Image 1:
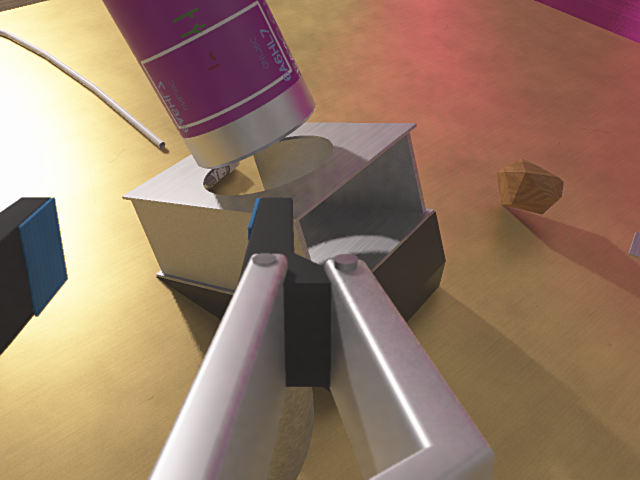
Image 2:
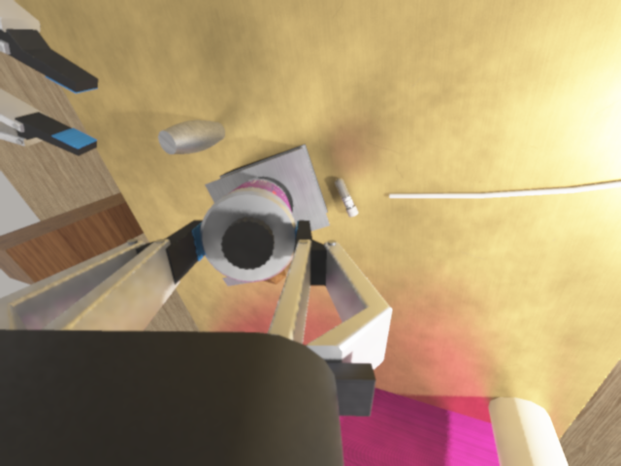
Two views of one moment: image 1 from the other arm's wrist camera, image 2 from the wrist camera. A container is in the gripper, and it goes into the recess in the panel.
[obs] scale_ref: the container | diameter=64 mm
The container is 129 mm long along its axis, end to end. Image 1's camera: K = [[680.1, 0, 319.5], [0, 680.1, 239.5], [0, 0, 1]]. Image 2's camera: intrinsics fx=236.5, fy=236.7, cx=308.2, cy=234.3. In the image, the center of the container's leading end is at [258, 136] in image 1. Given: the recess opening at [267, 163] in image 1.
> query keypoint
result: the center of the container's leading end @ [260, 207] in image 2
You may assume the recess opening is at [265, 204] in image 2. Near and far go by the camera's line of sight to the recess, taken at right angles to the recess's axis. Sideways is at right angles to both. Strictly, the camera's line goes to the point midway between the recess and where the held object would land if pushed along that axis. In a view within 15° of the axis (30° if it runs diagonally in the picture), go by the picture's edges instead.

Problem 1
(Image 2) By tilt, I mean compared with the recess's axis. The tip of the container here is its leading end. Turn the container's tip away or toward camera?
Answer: toward
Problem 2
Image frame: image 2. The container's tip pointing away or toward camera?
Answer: away
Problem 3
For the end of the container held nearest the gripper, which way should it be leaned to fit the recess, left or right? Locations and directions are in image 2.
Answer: left
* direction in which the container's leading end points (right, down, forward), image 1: [0.43, 0.82, 0.38]
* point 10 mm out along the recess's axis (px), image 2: [263, 207]
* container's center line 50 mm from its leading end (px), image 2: [257, 217]
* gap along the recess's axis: 15 mm
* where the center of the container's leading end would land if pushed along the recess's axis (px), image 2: [263, 203]
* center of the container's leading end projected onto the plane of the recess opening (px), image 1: [267, 165]
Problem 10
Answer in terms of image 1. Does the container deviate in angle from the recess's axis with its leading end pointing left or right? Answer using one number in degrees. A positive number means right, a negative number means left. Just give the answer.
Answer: 10.2
